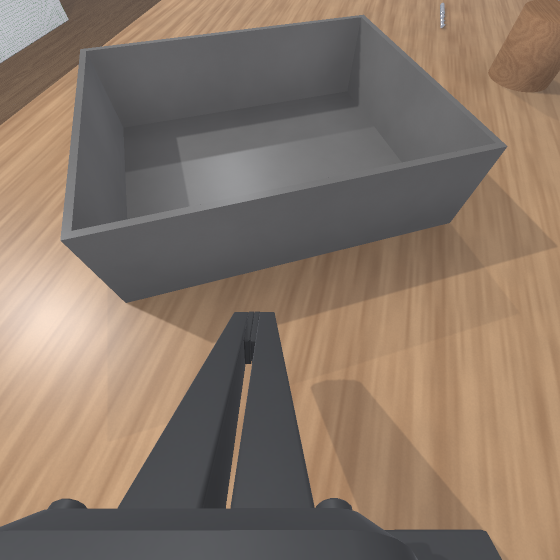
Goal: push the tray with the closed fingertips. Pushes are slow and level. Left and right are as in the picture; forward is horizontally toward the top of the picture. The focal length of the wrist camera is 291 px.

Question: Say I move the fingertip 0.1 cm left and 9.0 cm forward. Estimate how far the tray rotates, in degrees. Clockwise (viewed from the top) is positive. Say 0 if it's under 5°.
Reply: 0

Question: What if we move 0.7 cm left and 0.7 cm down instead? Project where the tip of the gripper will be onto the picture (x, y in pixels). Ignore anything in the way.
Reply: [238, 327]

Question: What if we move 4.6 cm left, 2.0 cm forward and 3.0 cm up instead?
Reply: [120, 237]
